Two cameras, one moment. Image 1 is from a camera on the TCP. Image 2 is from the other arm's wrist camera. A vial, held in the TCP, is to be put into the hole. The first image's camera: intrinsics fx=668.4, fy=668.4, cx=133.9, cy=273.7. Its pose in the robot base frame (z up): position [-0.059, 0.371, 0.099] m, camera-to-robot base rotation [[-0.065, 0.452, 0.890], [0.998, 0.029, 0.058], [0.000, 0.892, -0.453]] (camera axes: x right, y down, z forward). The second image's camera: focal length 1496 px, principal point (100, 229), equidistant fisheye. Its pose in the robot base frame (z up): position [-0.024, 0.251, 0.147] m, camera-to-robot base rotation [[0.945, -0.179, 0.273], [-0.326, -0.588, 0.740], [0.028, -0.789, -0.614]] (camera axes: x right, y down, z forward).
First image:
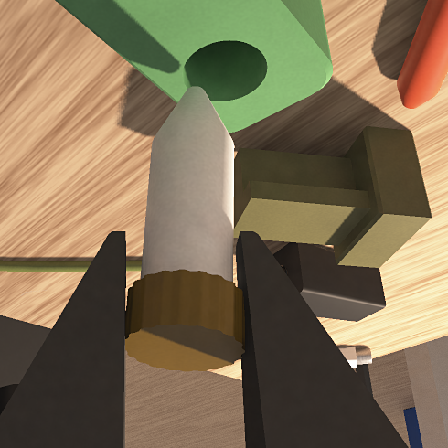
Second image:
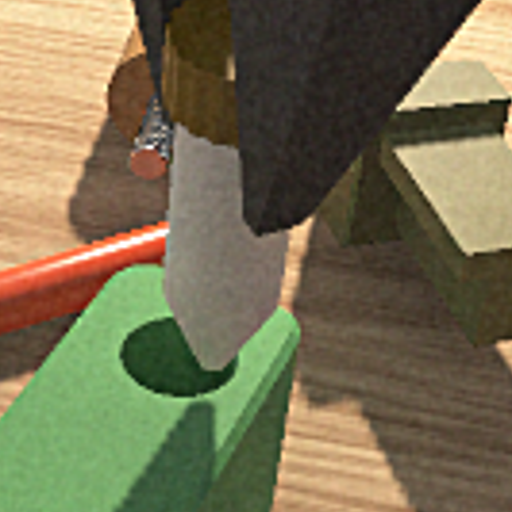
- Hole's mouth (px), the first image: (224, 72)
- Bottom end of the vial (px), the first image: (195, 93)
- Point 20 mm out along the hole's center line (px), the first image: (231, 152)
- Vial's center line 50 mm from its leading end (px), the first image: (184, 314)
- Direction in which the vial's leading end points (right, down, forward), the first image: [0.08, -0.87, 0.48]
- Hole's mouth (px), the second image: (179, 356)
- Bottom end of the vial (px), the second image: (212, 360)
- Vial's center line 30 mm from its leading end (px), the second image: (232, 202)
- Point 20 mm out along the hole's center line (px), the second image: (188, 248)
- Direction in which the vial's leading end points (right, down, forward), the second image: [-0.03, 0.73, 0.68]
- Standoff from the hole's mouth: 3.5 mm
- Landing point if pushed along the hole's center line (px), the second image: (210, 378)
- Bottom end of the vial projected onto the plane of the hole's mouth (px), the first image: (194, 80)

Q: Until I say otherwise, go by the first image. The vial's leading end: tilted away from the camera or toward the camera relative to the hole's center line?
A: Away

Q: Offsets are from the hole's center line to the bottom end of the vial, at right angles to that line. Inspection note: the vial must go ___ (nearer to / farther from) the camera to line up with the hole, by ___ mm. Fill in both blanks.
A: Nearer to, 1.3 mm

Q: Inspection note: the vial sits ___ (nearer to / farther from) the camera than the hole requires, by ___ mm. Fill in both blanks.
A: Farther from, 1.3 mm

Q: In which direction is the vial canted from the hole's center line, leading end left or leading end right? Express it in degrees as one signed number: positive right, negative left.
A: +4

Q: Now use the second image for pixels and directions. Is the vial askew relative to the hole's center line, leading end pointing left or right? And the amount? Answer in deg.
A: Left, 1 degree
